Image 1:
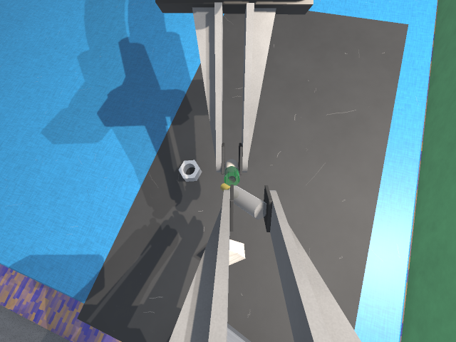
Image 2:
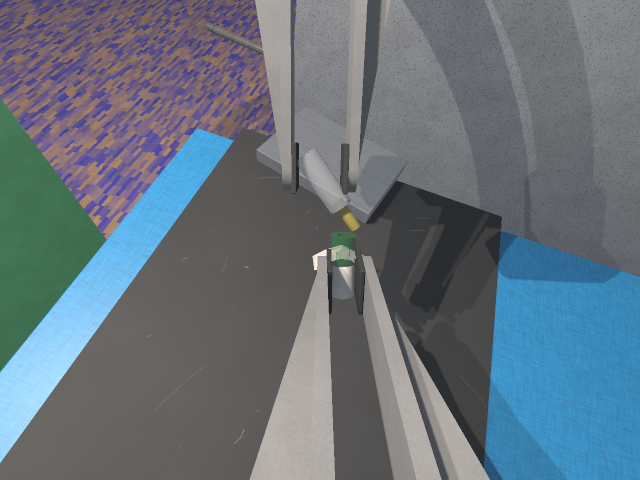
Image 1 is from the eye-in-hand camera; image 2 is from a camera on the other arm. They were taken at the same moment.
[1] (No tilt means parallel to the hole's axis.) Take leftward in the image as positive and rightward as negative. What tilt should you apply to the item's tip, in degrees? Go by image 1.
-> -35°
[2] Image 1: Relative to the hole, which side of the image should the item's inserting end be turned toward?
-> Right
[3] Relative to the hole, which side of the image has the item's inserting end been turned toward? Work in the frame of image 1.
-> Left
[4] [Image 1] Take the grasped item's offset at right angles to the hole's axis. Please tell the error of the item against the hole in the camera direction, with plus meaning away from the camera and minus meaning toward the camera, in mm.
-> +5.2 mm
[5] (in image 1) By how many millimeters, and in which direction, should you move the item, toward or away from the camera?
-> 5.2 mm toward the camera
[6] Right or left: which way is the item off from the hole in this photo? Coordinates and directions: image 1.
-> It's off to the left.
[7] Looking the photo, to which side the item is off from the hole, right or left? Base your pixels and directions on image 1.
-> Left
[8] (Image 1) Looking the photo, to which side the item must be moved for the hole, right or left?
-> Right
